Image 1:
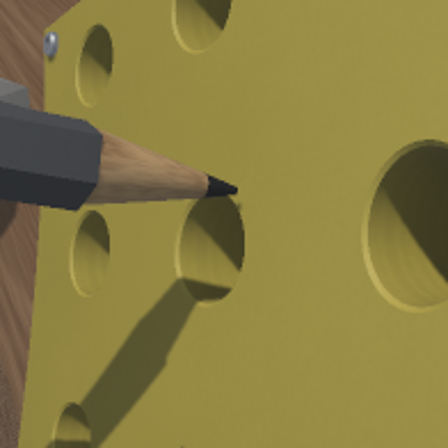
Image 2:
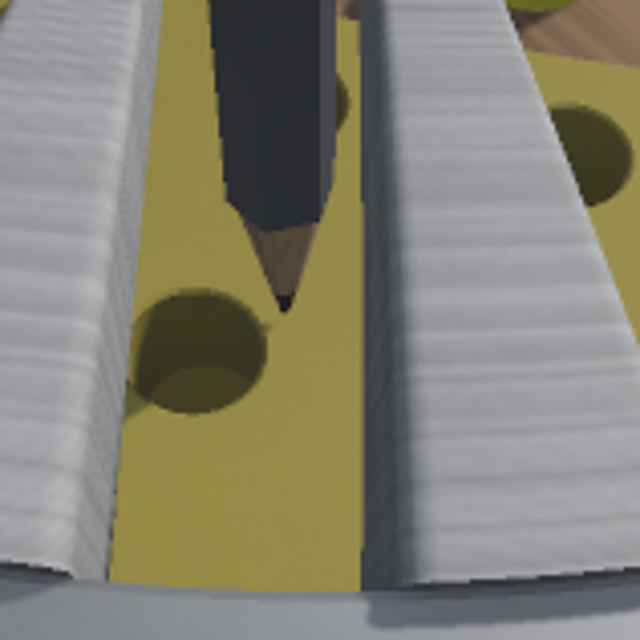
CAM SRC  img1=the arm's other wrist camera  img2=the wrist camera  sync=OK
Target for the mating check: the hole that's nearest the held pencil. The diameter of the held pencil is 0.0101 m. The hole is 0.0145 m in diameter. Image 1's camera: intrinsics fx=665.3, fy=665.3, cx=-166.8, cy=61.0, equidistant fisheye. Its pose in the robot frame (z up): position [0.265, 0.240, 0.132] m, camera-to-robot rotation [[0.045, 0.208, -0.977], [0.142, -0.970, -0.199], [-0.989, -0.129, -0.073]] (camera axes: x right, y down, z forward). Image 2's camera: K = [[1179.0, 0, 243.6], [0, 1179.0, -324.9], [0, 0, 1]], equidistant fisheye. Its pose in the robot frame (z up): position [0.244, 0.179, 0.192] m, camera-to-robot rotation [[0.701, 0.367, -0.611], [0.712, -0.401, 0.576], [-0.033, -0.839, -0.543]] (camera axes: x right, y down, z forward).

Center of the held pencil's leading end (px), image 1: (235, 190)
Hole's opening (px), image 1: (207, 248)
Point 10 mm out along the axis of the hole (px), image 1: (145, 246)
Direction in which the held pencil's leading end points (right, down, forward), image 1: [0.98, 0.20, 0.02]
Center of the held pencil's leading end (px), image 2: (285, 309)
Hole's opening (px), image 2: (192, 350)
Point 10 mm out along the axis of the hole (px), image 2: (185, 309)
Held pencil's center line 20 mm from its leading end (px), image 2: (280, 198)
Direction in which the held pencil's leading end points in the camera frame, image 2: [0.04, 0.88, 0.47]
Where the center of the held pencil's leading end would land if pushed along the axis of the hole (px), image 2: (285, 317)
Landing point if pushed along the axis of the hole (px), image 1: (246, 191)
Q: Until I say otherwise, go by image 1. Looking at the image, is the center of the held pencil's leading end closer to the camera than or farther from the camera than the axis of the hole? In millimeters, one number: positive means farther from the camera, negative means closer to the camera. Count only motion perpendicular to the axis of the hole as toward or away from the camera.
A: -7
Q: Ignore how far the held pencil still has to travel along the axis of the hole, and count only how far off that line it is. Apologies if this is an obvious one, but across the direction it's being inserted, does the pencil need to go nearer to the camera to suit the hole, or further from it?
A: further
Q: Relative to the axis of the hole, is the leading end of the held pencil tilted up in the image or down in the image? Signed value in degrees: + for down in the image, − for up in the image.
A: 4
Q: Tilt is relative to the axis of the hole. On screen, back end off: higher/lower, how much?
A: Higher, 4°
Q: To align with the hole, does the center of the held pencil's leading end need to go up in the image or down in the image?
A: Down
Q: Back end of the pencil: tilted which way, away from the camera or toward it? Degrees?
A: Away from the camera, 2°
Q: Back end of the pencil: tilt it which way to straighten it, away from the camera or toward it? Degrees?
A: Toward the camera, 2°
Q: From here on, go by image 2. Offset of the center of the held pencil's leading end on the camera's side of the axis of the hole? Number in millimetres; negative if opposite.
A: -3
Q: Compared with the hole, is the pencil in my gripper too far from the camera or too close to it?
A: It's too far from the camera.
